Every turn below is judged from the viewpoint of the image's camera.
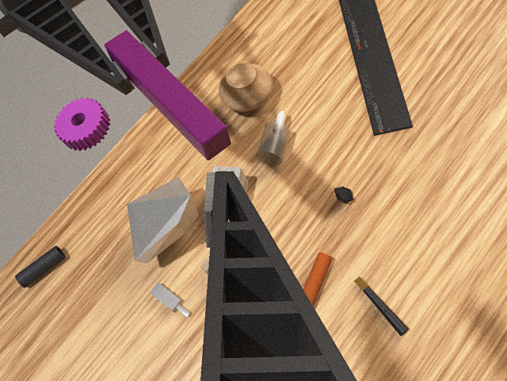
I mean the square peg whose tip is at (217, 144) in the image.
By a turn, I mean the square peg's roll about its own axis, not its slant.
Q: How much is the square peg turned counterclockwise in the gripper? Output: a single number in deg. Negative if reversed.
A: -6.6
